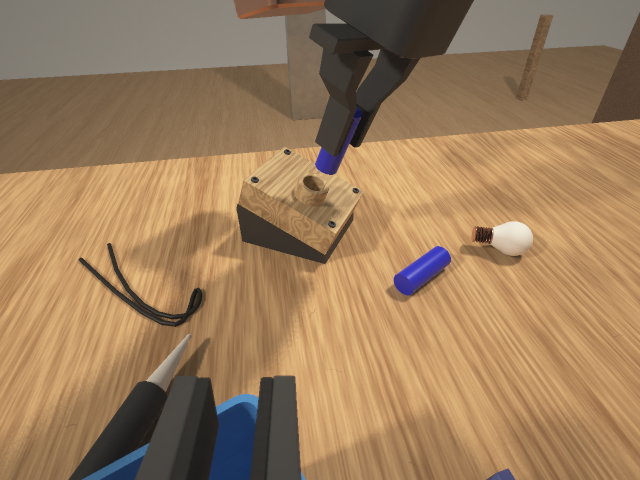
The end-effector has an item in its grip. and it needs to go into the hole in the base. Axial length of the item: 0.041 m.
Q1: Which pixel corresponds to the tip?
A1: (326, 167)

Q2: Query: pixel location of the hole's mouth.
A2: (314, 182)

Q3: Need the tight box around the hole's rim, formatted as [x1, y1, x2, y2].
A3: [303, 175, 325, 190]

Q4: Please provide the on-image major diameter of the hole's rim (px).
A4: 23 px

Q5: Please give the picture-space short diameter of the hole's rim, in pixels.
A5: 13 px

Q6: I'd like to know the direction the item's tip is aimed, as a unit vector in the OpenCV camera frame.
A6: [-0.31, 0.65, 0.69]

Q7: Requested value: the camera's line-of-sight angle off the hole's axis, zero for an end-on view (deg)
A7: 54 deg

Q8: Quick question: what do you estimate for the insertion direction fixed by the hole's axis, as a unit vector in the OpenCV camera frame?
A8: [-0.31, 0.65, 0.69]

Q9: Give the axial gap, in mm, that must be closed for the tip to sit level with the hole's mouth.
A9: 16.2 mm

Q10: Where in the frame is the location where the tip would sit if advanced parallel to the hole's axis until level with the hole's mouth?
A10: (318, 186)

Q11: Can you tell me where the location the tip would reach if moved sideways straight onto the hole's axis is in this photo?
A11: (321, 163)

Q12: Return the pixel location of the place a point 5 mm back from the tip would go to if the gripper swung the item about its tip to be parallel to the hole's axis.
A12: (328, 160)

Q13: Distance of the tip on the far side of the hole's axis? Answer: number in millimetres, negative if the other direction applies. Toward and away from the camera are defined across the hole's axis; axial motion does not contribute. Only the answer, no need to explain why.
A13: -1.5

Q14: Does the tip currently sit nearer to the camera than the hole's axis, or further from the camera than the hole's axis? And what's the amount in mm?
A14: nearer, 1.5 mm

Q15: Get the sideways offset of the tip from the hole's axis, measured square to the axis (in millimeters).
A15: 3.7 mm

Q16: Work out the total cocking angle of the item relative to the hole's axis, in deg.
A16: 0 deg
